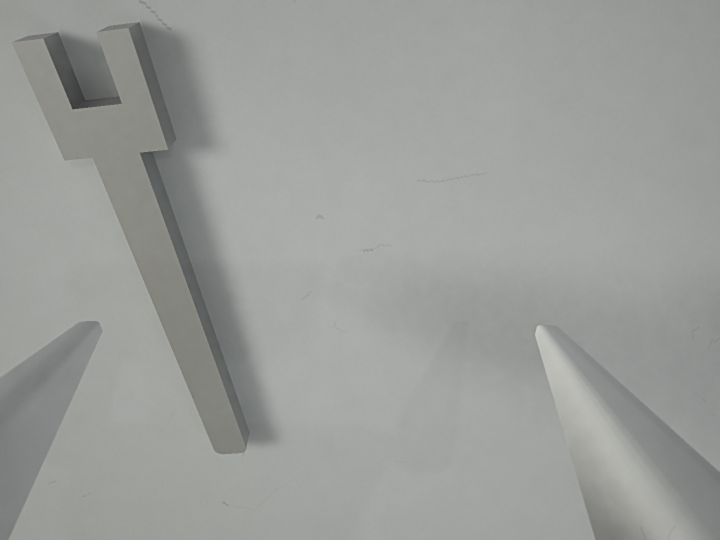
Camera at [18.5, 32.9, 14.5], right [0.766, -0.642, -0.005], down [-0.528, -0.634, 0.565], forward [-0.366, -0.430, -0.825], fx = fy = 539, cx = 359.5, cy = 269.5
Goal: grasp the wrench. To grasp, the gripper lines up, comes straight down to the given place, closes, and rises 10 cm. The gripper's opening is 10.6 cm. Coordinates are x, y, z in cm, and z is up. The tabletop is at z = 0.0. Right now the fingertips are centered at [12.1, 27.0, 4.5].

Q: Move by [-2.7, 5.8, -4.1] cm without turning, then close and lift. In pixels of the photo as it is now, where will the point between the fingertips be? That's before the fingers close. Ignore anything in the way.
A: [116, 159]

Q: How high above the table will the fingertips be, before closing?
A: 0.5 cm

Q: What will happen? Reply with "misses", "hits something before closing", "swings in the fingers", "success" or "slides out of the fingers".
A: success

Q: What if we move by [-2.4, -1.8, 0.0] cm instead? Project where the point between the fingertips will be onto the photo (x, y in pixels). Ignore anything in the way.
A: [297, 409]
